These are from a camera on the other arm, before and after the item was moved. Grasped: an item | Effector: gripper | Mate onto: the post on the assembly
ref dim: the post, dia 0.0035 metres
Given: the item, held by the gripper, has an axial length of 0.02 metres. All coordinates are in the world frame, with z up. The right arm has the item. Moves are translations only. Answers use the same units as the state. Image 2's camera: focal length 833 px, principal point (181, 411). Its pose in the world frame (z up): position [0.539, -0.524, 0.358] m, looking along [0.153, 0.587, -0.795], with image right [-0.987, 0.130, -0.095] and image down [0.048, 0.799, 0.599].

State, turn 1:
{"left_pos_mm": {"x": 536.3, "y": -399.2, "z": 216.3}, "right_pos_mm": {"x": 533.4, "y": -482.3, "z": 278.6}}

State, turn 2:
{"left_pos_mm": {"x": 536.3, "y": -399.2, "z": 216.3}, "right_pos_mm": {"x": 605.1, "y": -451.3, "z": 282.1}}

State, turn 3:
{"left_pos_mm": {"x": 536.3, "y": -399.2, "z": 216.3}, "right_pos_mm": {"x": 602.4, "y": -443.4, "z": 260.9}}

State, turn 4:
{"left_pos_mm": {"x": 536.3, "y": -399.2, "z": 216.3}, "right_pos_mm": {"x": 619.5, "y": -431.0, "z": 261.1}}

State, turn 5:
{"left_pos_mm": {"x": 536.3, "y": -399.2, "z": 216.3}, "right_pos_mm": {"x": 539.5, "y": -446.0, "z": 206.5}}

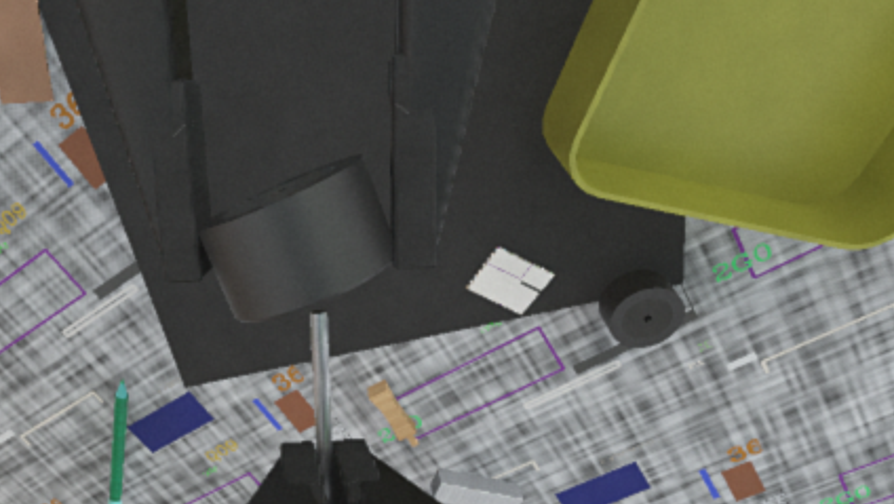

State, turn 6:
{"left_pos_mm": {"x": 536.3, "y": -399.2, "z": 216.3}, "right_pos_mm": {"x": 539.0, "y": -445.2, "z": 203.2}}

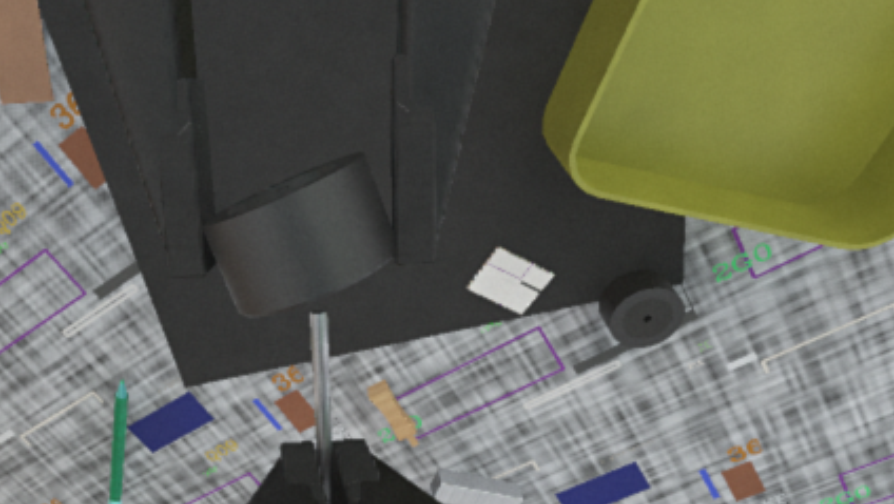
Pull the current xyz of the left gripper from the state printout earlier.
{"x": 536.3, "y": -399.2, "z": 216.3}

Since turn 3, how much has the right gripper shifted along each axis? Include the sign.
{"x": -63.4, "y": -1.8, "z": -57.7}

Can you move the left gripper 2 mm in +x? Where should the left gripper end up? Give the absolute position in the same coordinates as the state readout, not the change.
{"x": 538.3, "y": -399.2, "z": 216.3}
